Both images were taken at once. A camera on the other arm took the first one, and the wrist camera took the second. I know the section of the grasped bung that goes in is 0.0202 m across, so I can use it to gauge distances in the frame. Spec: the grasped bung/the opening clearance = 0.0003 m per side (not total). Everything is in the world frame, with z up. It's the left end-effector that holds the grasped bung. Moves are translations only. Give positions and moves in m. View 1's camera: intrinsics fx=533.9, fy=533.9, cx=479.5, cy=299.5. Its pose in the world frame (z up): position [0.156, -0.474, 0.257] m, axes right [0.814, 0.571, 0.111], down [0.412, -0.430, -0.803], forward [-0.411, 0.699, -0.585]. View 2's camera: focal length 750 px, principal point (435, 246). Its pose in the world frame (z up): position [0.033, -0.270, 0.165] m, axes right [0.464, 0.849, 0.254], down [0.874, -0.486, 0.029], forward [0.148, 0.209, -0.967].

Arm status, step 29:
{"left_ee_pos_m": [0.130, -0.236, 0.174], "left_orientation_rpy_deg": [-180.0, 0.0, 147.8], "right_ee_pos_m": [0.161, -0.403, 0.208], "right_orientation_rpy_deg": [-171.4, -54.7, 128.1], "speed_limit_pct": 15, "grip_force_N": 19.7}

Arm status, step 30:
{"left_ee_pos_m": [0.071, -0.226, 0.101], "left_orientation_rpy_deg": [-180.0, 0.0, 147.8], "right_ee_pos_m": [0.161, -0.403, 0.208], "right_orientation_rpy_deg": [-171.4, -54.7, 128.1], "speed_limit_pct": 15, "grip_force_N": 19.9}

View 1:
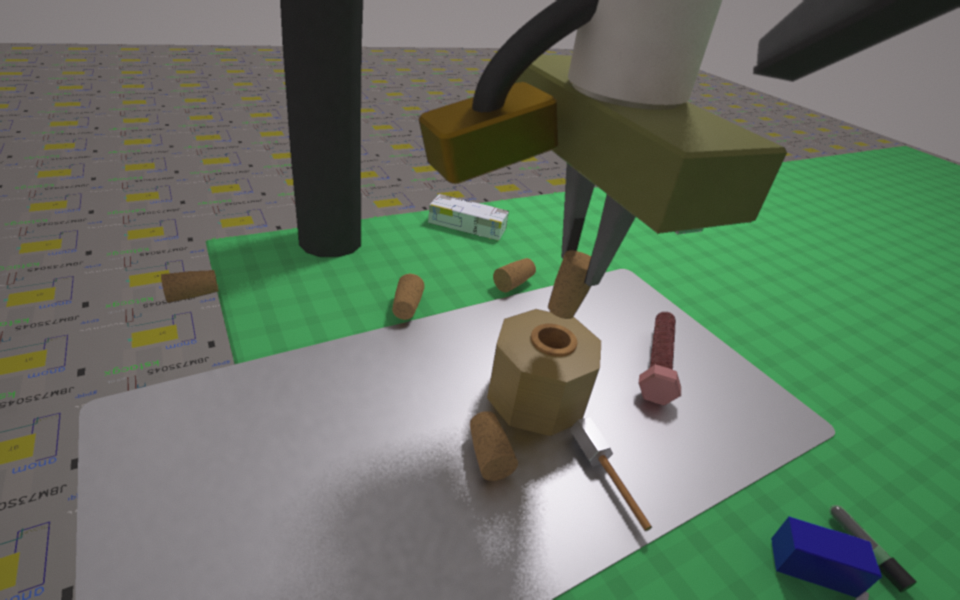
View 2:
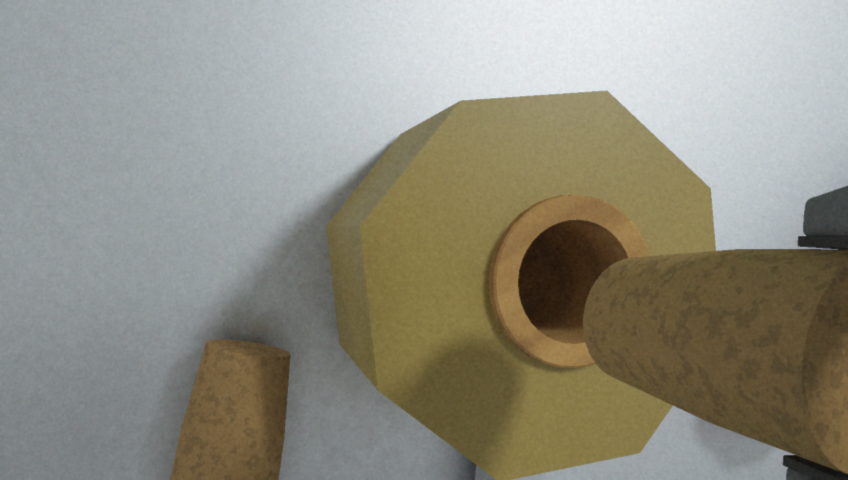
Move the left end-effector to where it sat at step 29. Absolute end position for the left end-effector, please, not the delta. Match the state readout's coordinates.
[0.130, -0.236, 0.174]

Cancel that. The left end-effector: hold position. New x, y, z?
[0.071, -0.226, 0.101]

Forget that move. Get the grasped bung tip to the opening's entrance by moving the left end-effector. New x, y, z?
[0.070, -0.222, 0.077]
